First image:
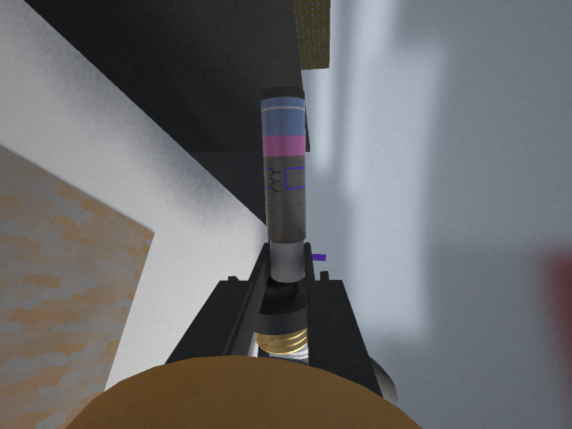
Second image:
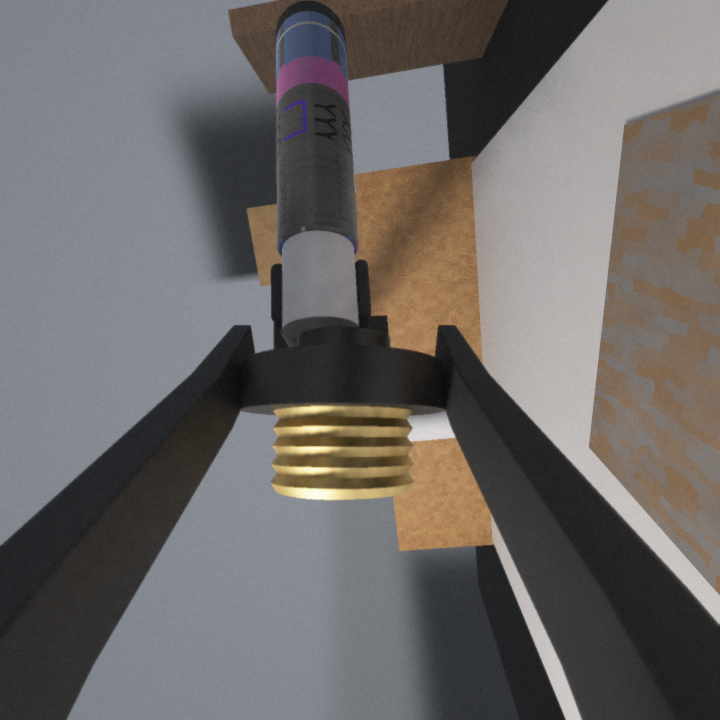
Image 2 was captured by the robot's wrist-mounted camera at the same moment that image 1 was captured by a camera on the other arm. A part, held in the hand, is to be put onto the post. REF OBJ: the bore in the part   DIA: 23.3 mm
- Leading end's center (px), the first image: (278, 279)
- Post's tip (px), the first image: (287, 274)
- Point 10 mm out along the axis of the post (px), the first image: (288, 288)
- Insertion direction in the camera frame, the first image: [-0.03, -0.98, -0.22]
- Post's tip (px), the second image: (321, 329)
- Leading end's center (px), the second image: (344, 339)
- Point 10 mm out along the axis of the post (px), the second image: (322, 362)
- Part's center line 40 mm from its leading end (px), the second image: (343, 478)
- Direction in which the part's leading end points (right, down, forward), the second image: [0.00, -0.98, 0.20]
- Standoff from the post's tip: 3 mm
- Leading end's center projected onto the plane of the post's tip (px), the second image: (343, 329)
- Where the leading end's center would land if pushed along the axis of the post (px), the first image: (277, 275)

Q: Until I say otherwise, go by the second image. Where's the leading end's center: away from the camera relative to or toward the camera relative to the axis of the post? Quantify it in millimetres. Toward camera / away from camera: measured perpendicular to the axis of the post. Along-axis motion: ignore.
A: Away, 1 mm

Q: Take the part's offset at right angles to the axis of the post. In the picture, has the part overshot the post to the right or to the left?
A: It has overshot to the right.

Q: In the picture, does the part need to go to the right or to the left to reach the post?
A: It needs to go to the left.

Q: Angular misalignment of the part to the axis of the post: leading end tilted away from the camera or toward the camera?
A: Toward

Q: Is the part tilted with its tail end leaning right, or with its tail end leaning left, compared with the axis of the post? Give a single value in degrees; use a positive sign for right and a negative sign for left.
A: -3

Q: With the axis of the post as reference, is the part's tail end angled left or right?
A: Left

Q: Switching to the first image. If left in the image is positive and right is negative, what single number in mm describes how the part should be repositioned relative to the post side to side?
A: -7 mm

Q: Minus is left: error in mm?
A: -7 mm

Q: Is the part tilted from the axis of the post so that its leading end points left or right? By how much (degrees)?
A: Left, 3°

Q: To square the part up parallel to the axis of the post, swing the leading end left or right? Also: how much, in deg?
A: Right, 3°

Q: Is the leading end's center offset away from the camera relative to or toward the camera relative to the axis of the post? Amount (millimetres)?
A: 0 mm
